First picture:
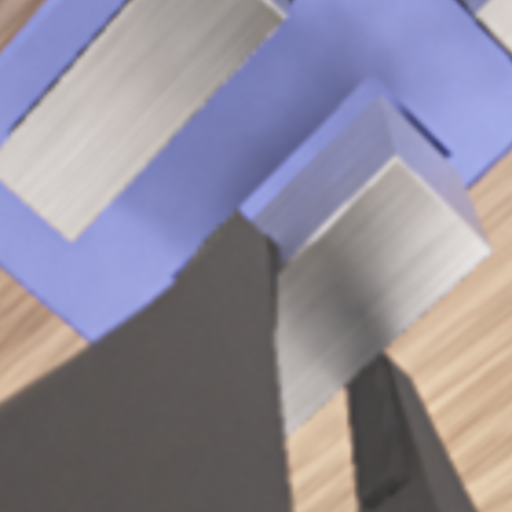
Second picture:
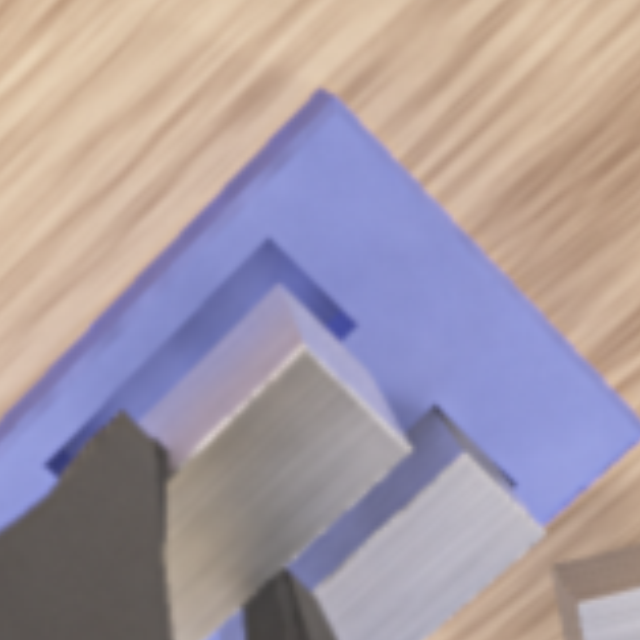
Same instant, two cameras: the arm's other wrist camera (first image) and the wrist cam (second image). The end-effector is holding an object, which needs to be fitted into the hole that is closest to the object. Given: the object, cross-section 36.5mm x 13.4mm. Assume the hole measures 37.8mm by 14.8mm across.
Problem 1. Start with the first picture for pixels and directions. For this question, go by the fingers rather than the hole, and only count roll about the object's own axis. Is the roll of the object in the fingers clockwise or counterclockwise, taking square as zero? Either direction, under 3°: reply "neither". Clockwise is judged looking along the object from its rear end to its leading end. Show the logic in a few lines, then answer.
Across its leading end, its midline runs from (205, 340) to (419, 132)
Square in the fingers, that would run from (202, 337) to (422, 135)
So it's rolled about 2° counterclockwise
Answer: neither

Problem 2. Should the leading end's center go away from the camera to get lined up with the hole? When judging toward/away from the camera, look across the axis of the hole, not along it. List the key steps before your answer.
The first picture: leading end at (308, 240), hole at (308, 216)
The second picture: leading end at (200, 446), hole at (197, 396)
Let g be the gap along the axis, d the offset away from the first picture's camera, and s the offset to the right in the first picture
s ≈ 0.0 mm
In the first picture it looks 2.8 mm out along the axis: 0.3 g + 0.95 d = 2.8
In the second picture it looks 5.3 mm out along the axis: 0.27 g - 0.96 d - 0.07 s = 5.3
Solving: g = 14.2 mm, d = -1.5 mm
Answer: Yes
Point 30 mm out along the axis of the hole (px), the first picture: (309, 300)
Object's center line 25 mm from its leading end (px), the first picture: (309, 319)
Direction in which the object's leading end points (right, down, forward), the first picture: [0.01, -0.39, 0.92]
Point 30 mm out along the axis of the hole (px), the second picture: (204, 479)
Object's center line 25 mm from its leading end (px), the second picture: (207, 528)
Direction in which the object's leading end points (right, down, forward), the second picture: [-0.01, -0.36, 0.93]
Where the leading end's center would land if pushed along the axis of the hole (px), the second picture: (197, 409)
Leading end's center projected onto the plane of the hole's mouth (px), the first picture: (308, 205)
